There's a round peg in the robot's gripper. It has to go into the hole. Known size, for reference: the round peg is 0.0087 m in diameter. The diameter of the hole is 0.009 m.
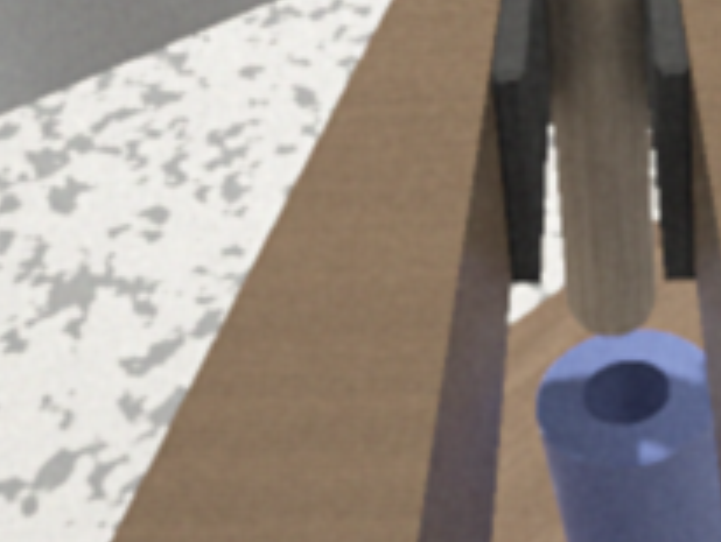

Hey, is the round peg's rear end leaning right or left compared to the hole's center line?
Right

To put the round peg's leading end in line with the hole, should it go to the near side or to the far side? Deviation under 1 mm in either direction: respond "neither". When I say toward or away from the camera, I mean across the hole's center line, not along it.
neither

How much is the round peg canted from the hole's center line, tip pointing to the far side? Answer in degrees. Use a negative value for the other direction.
1
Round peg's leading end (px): (612, 325)
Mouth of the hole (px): (626, 391)
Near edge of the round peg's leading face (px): (615, 339)
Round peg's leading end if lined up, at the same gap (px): (612, 326)
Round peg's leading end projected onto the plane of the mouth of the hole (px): (625, 390)
